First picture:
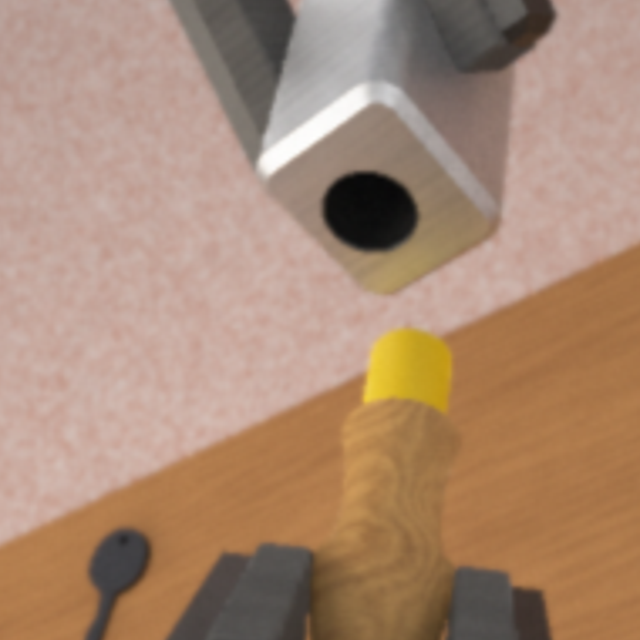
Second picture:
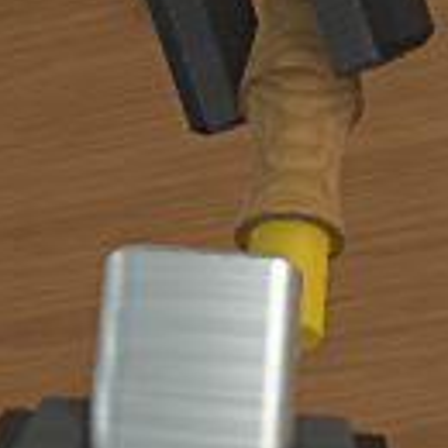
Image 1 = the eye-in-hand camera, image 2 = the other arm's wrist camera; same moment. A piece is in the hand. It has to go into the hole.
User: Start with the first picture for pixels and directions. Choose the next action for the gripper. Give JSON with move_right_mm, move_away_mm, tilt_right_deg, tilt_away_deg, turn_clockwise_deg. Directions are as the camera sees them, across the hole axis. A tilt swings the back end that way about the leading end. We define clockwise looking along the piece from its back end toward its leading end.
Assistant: {"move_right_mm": -8.7, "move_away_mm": -20.5, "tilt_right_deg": 0, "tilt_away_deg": -2, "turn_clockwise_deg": 0}
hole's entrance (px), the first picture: (370, 213)
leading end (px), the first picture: (412, 356)
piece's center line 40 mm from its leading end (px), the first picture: (381, 588)
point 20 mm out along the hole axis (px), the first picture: (350, 320)
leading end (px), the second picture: (281, 336)
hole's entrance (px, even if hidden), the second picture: (217, 291)
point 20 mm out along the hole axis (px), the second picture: (228, 150)
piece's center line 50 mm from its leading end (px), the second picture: (306, 38)
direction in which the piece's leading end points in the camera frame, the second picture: [-0.09, 0.96, -0.27]
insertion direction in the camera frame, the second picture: [-0.07, 0.97, -0.24]
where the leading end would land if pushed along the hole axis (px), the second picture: (280, 356)
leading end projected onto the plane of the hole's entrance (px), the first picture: (414, 341)
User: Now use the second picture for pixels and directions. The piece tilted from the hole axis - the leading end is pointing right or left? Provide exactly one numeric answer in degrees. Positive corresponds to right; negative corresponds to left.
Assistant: -1
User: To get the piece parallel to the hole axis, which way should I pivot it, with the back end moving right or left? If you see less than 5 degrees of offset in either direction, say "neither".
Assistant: neither
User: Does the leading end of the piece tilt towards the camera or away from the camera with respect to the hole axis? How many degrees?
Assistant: towards, 2 degrees
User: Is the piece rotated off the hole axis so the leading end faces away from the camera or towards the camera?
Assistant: towards
